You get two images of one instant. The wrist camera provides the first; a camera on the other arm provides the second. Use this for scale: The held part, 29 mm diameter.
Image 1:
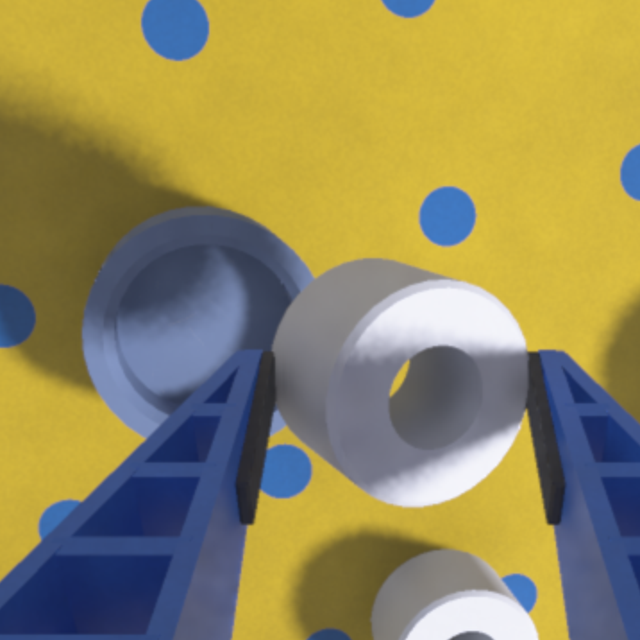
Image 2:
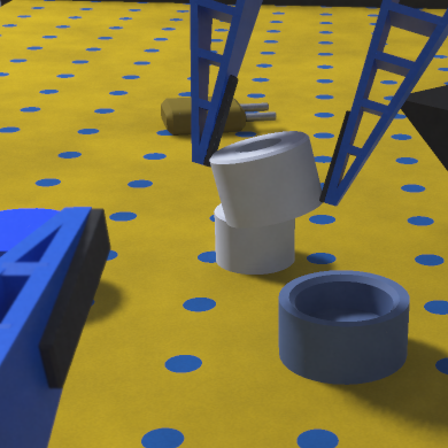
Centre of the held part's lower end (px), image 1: (367, 361)
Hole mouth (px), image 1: (209, 338)
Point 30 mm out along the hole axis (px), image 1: (219, 382)
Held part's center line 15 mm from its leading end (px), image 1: (419, 388)
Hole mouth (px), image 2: (344, 296)
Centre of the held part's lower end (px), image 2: (275, 210)
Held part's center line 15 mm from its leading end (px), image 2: (262, 160)
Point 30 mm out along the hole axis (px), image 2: (346, 202)
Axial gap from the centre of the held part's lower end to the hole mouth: 26.0 mm
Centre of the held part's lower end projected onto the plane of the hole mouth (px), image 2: (275, 291)
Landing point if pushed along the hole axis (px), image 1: (336, 327)
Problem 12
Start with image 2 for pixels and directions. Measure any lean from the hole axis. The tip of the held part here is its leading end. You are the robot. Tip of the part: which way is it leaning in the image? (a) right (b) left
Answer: a
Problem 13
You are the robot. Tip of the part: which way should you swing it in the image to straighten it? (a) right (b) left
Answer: b
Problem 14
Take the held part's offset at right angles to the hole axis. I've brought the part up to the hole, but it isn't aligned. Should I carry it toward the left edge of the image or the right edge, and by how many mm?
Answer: The right edge, 20.4 mm
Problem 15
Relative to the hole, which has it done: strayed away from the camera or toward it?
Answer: away
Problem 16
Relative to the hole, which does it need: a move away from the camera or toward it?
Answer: toward
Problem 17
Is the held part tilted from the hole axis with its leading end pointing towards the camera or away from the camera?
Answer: Towards
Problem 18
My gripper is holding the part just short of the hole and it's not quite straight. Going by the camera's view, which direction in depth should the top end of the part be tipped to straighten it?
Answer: Toward the camera
